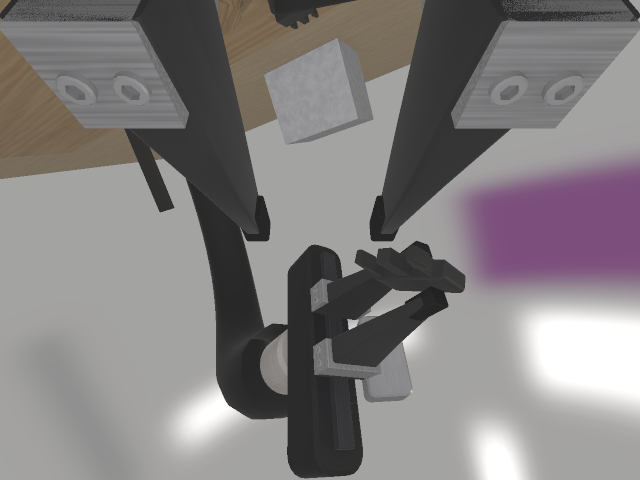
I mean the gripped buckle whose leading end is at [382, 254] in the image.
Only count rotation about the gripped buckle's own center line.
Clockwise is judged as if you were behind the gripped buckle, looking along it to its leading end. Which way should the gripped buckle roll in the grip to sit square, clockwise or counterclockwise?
Clockwise
